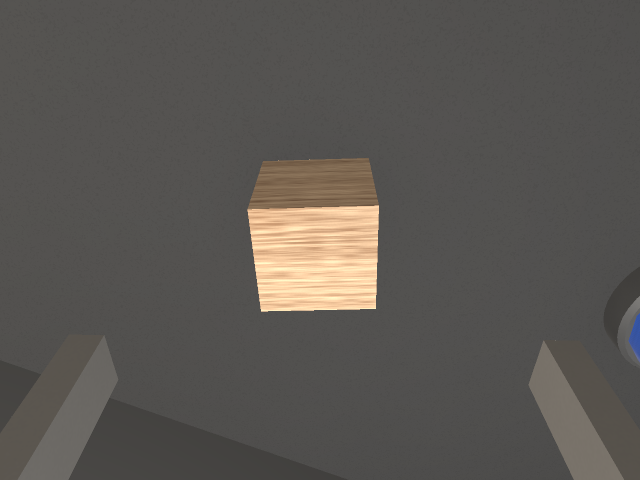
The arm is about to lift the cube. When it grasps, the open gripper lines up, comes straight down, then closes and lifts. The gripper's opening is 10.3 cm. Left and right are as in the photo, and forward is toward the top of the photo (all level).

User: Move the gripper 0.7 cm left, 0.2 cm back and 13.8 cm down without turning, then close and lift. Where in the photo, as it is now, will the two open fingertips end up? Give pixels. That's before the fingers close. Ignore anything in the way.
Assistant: (209, 159) and (414, 161)

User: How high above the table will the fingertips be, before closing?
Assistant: 1.8 cm

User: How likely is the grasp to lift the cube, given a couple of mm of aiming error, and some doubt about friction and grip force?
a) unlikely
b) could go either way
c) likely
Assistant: b

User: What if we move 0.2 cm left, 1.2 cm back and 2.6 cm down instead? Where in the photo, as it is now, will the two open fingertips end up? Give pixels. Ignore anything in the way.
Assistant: (148, 325) and (486, 329)

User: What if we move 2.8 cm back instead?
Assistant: (135, 430) and (511, 435)
